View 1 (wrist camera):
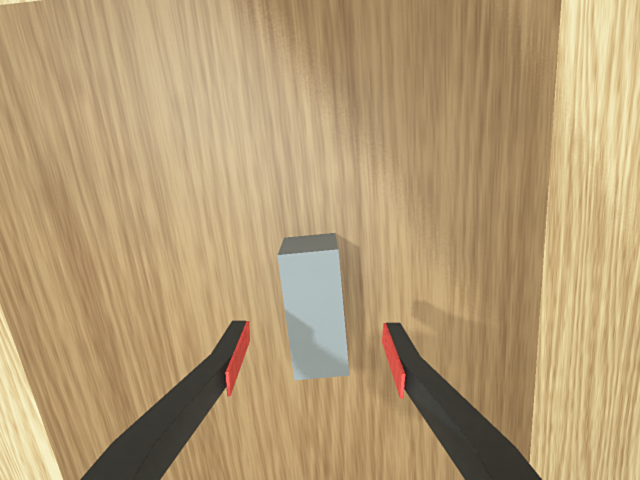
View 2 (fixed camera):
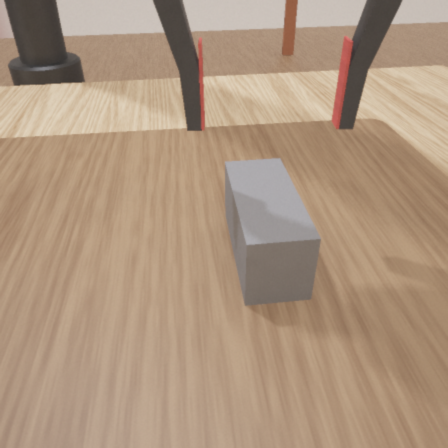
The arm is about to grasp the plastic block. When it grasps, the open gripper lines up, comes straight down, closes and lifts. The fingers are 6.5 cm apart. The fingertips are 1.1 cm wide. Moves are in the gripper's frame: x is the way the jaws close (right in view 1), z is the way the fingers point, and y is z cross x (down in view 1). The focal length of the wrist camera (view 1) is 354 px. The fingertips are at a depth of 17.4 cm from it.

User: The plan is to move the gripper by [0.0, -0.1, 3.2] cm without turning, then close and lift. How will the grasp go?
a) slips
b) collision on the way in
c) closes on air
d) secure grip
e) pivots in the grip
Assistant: c

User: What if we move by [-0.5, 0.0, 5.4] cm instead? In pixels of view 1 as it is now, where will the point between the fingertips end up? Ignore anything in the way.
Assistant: [309, 288]

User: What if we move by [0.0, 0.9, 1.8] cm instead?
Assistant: [316, 329]

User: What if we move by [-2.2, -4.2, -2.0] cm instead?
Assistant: [262, 263]

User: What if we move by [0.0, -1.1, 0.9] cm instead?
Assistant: [316, 302]

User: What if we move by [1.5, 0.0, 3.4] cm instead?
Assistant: [343, 302]

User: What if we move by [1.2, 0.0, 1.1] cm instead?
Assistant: [338, 321]

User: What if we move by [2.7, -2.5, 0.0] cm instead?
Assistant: [374, 285]

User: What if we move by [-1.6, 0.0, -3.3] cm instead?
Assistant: [275, 373]
